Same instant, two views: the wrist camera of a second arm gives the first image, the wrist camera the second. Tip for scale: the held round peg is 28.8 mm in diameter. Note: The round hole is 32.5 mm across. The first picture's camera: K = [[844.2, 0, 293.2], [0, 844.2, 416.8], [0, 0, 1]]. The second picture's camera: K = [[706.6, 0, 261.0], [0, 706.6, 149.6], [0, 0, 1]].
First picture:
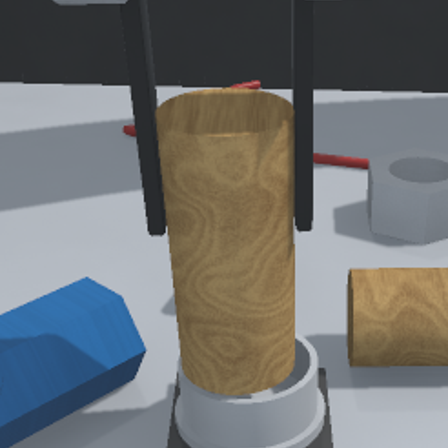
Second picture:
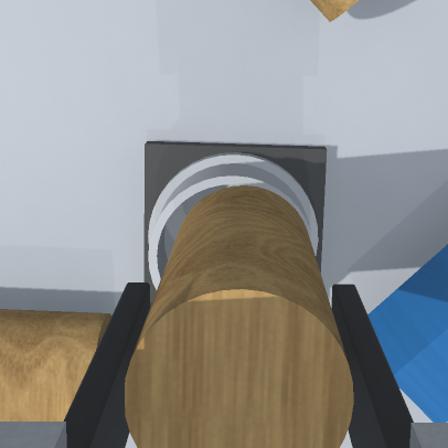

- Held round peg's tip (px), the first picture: [238, 360]
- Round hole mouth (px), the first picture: [247, 360]
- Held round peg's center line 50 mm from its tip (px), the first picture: [228, 172]
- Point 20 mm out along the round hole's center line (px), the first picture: [244, 292]
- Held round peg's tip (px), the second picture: [243, 251]
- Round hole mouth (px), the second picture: [232, 257]
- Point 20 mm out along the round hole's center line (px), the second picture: [230, 291]
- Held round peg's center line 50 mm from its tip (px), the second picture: [240, 352]
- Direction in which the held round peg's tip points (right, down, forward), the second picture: [-0.02, -0.15, 0.99]
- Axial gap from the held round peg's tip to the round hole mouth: 1 mm
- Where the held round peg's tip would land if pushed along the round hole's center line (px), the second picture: [243, 249]
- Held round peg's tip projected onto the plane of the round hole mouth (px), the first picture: [238, 365]
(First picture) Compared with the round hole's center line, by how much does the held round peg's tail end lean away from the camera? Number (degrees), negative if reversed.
-1
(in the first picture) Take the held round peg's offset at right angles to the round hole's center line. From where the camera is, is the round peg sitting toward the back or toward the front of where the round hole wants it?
front
